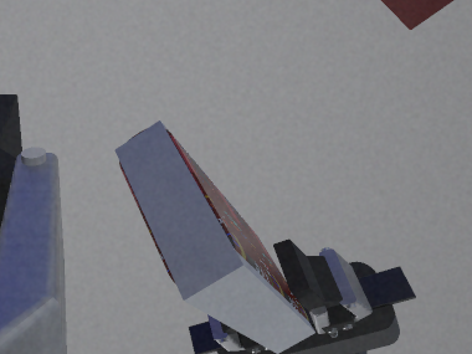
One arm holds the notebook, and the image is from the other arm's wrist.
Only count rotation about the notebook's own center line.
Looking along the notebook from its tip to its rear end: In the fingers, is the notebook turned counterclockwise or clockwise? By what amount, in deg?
Counterclockwise, 13°
